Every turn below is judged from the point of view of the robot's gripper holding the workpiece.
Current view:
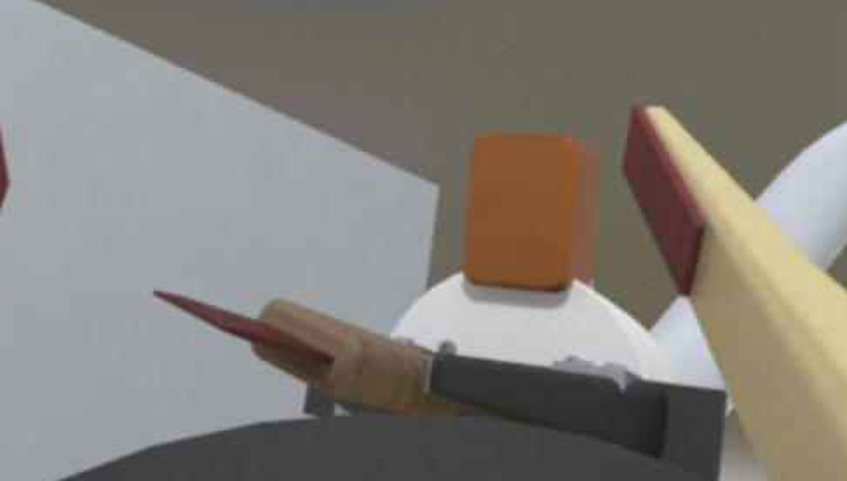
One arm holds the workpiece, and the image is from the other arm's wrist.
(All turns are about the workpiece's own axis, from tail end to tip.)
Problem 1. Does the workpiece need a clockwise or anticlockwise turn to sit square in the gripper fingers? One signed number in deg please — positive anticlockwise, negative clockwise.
-17

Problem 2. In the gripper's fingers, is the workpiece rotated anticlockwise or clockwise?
anticlockwise
